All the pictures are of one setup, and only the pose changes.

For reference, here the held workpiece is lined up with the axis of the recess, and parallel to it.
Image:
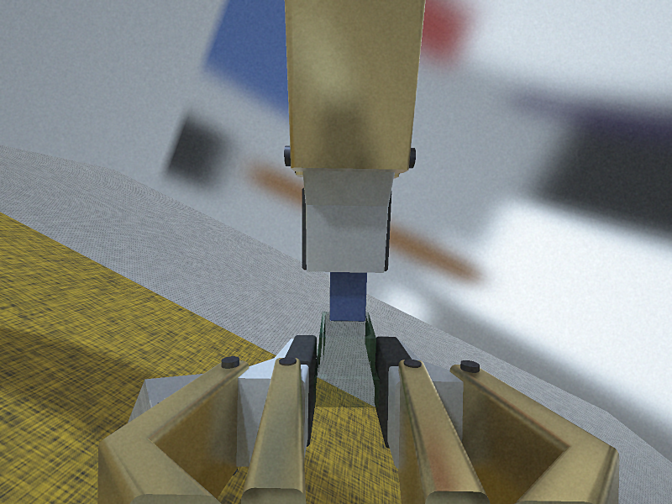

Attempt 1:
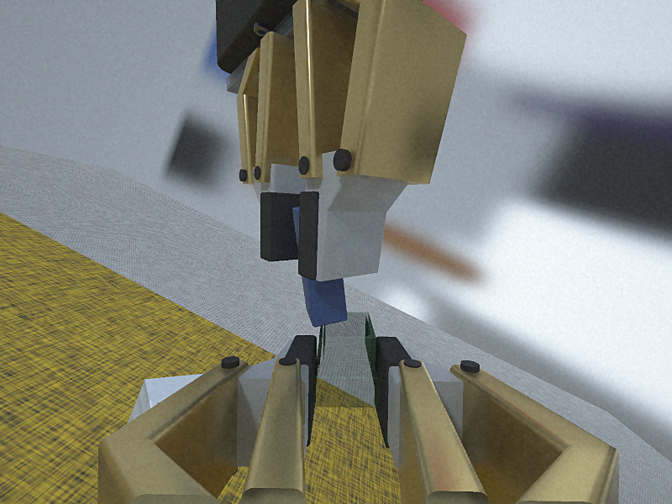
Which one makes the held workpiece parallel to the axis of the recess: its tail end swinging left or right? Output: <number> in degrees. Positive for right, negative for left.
7

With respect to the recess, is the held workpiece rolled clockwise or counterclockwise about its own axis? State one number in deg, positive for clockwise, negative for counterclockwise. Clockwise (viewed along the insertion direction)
-14

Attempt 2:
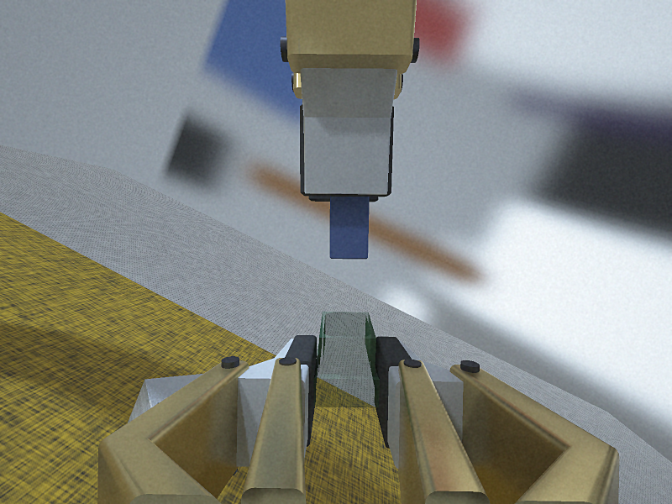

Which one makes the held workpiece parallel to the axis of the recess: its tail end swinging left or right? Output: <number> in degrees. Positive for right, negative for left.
1

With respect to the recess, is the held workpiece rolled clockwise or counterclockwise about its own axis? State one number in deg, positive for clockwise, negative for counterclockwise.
0

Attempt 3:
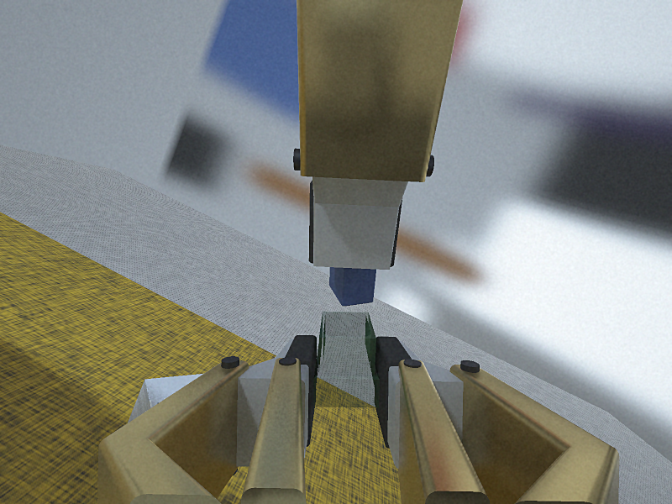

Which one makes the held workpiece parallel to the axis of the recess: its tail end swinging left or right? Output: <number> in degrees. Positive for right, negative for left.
-2

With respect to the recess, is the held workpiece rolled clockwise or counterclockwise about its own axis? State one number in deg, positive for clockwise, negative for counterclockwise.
-18

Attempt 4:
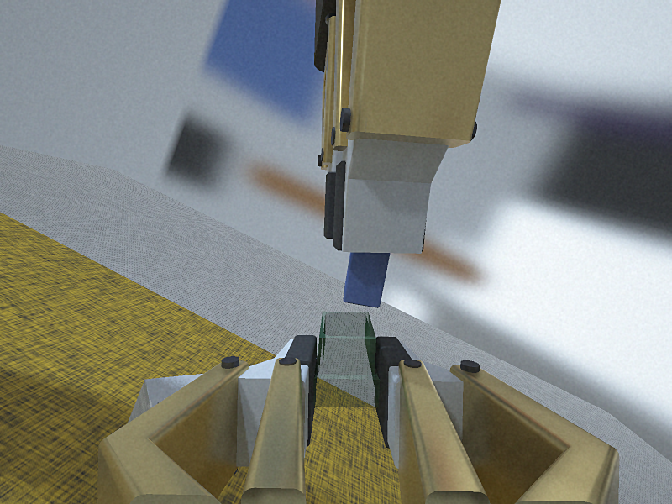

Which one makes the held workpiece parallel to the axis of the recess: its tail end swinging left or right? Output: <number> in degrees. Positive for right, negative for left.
-8

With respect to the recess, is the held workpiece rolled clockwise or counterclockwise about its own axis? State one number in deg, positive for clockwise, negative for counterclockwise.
3
